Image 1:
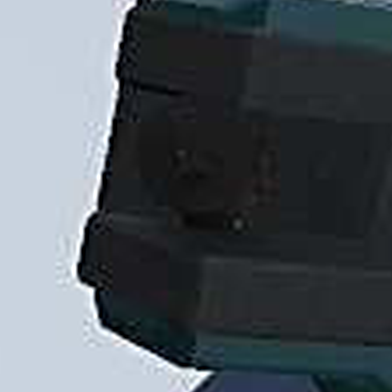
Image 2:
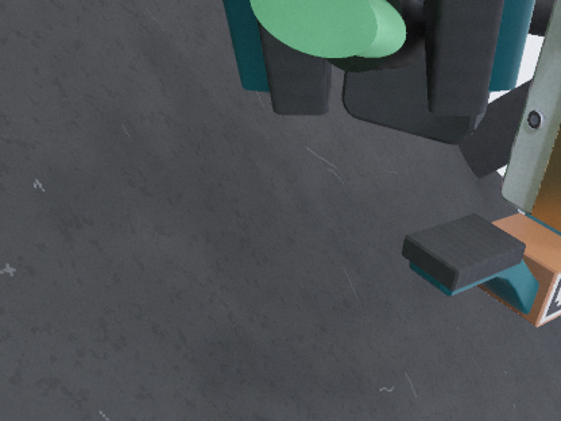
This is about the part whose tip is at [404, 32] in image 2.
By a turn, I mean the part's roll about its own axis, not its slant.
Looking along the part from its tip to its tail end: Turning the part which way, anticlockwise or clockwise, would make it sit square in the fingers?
clockwise
